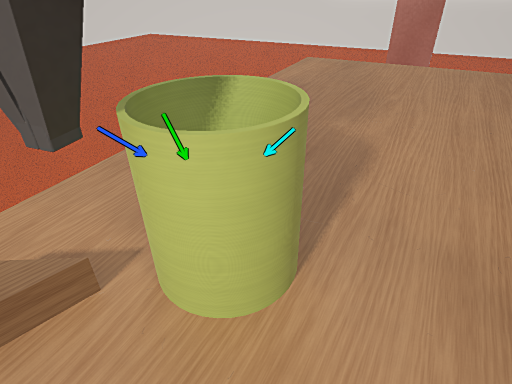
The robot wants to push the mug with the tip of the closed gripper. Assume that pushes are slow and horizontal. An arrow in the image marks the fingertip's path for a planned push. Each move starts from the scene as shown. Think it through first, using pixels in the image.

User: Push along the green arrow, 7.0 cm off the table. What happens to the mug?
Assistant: Center of mass: [228, 196]
Path: [163, 114] to [186, 157]
Looking along the push, its line passes 2.0 cm right of the center of mass.
Pushing on the right turns it counterclockwise.
Answer: It slides, and turns counterclockwise by about 35° (seen from above).

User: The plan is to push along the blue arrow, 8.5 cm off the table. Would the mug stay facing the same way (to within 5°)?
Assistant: Center of mass: [228, 196]
Path: [98, 128] to [144, 154]
Looking along the push, its line passes 4.3 cm right of the center of mass.
Pushing on the right turns it counterclockwise.
Answer: No.
